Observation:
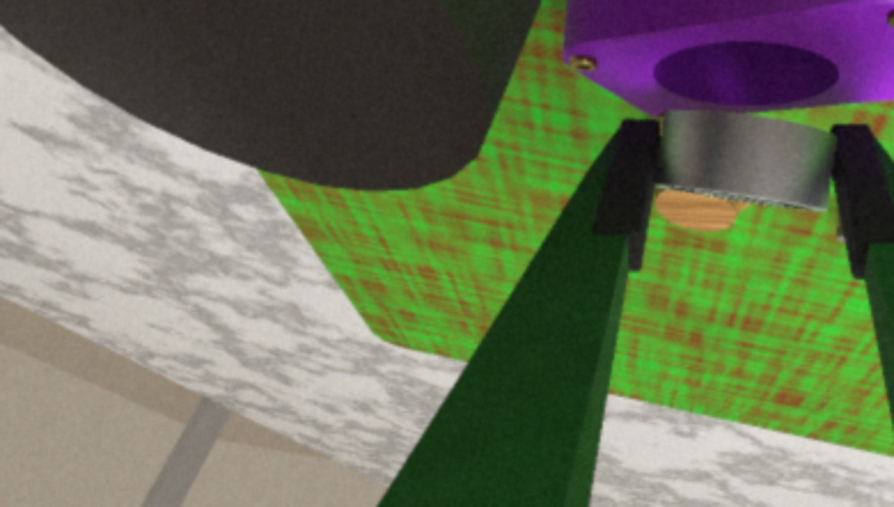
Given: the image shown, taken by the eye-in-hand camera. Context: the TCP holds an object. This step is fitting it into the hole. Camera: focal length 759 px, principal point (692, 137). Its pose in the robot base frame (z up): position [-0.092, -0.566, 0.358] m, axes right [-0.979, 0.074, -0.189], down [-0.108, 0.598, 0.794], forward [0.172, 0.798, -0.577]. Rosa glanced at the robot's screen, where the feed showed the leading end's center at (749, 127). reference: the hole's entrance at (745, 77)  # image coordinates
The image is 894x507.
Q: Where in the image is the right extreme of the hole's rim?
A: (838, 78)

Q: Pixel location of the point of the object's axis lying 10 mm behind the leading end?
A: (742, 176)

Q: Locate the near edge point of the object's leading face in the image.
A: (748, 114)

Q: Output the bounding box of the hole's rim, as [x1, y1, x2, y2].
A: [653, 41, 838, 105]

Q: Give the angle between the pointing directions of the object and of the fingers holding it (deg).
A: 54

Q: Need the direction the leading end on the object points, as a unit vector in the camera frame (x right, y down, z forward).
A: [0.15, -0.98, 0.10]

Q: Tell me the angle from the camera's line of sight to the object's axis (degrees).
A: 83

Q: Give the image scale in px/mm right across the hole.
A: 5.2

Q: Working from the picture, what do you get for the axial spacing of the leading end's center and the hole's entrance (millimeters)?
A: 7.5

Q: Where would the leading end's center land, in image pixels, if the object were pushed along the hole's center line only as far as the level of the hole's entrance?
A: (750, 92)

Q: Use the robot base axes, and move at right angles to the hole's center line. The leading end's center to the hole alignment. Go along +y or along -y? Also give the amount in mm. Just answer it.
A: 8.2 mm -y

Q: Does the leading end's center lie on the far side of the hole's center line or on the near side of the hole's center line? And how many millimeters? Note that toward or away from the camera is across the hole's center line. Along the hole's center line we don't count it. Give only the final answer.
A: 8.8 mm to the far side

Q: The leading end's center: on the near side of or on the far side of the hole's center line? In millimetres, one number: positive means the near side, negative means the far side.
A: -8.8

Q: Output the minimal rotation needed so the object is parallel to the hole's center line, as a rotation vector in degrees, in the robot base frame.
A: [8, -7, 4]

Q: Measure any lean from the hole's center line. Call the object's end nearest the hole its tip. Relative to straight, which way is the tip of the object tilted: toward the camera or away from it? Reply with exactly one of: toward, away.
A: toward

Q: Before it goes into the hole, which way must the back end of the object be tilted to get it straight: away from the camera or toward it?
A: The back end must be tilted 9° toward the camera.

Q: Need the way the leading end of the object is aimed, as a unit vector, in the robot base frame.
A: [-0.02, -0.50, -0.87]

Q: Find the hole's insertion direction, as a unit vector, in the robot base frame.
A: [0.12, -0.36, -0.93]
